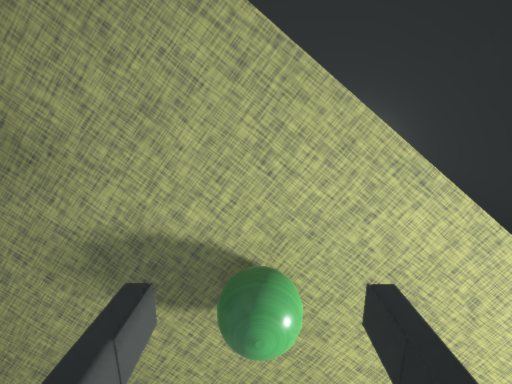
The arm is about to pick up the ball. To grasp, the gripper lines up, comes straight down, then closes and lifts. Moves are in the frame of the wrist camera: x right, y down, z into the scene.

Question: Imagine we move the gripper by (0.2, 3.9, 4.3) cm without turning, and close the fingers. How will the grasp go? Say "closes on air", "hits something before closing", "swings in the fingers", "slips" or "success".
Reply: slips

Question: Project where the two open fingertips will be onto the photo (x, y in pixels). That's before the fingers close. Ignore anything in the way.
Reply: (184, 337) and (337, 338)

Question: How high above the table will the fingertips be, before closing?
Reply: 5.4 cm
